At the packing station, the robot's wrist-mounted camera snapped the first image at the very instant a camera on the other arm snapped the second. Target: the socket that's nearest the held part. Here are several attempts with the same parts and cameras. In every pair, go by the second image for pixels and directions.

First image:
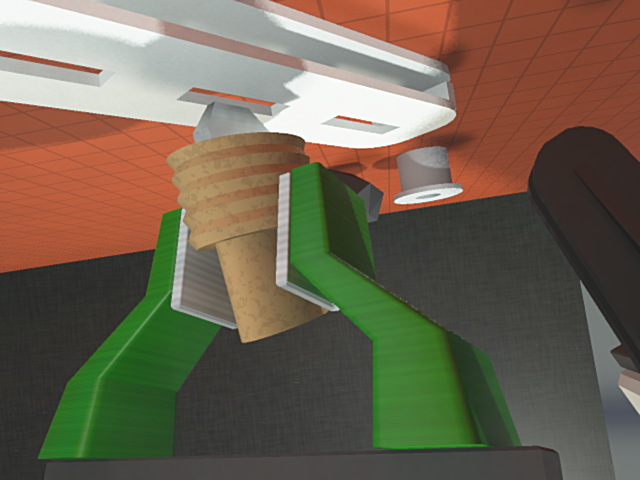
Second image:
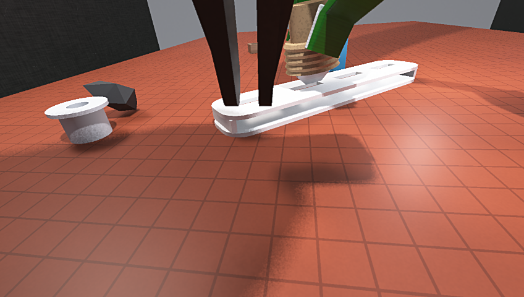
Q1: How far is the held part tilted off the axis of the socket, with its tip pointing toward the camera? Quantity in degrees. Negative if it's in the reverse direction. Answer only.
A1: -7.3
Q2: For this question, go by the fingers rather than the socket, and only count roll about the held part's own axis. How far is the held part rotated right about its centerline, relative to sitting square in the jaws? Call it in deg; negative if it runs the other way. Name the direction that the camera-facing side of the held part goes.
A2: 0.0
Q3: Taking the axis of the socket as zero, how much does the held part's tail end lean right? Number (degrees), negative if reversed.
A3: -4.0
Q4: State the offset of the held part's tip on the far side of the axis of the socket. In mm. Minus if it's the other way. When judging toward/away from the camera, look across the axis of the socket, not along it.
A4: 0.9
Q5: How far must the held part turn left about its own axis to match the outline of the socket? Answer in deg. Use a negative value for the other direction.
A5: -16.1

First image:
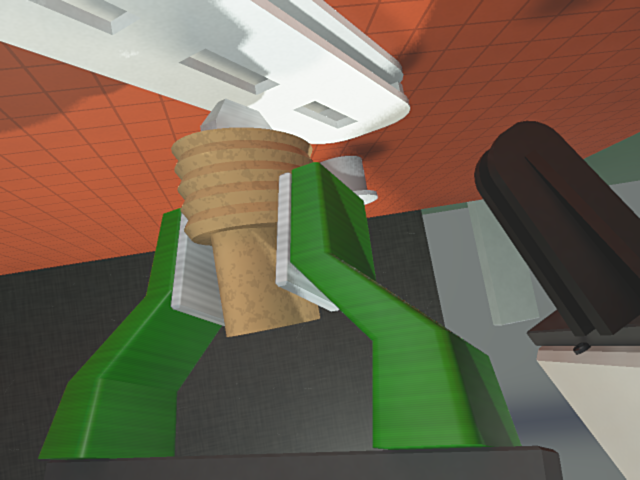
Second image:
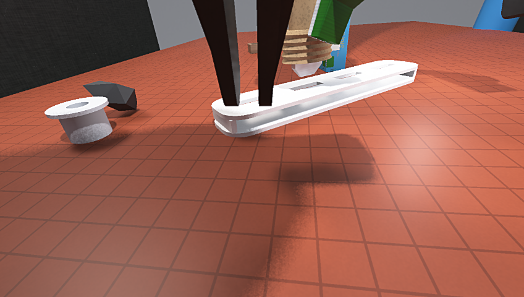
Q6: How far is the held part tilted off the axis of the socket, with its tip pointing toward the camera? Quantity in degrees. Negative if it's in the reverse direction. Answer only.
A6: 0.0
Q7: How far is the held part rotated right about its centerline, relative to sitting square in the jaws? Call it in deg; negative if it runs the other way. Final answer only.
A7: 0.0
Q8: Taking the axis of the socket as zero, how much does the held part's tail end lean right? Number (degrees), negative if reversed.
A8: 0.0
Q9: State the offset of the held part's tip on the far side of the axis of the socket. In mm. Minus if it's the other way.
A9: 0.0
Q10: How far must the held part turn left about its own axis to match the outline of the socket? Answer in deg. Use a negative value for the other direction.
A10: 0.0

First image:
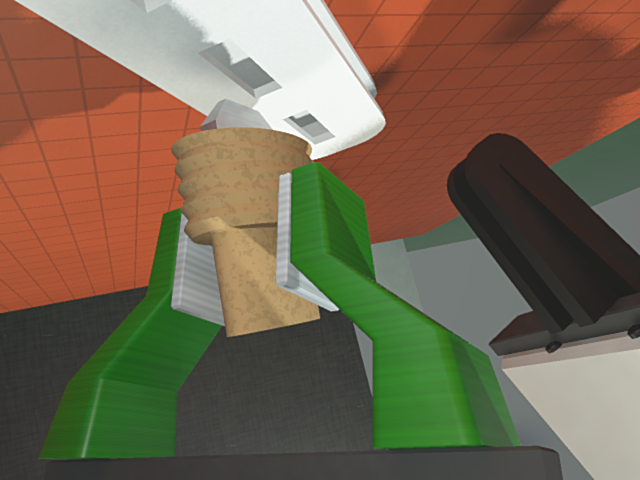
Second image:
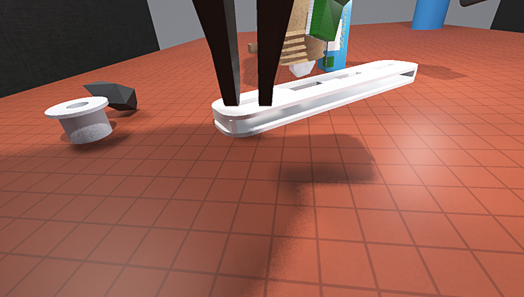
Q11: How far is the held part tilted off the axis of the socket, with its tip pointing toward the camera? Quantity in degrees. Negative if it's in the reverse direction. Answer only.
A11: 2.1
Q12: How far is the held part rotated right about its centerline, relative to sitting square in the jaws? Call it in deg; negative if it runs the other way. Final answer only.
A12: 0.0
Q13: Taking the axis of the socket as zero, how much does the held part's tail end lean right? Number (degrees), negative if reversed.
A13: -4.8
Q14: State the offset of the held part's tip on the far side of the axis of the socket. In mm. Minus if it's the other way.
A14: 2.1
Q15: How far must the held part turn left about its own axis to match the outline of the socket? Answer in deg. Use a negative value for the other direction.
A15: 11.6

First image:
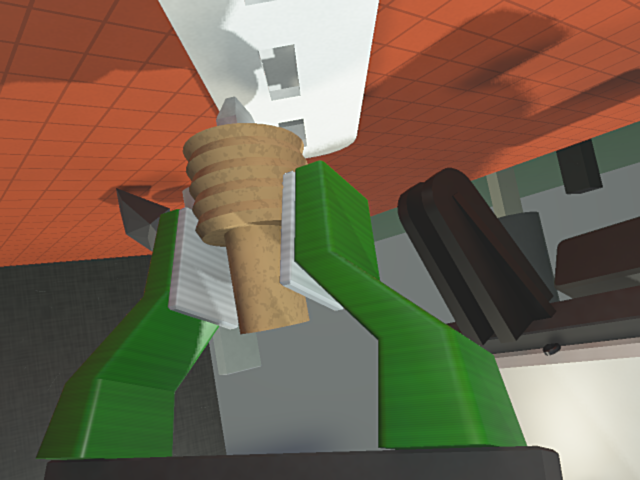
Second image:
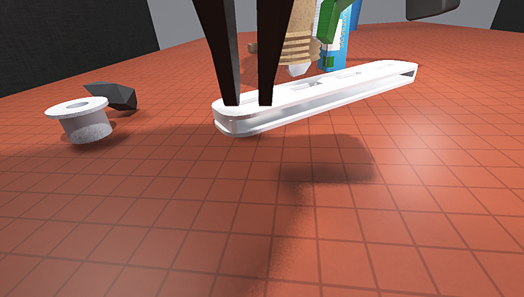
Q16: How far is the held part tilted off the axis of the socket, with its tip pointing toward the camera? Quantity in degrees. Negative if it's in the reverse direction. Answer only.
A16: 0.0
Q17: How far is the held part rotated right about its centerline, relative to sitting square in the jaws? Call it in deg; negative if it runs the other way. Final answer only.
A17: -21.0
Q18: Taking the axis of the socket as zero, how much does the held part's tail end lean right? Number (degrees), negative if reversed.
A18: 0.0
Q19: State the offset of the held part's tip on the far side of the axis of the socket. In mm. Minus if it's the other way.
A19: 7.9
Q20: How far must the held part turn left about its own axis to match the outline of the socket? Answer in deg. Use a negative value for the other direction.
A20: 8.8
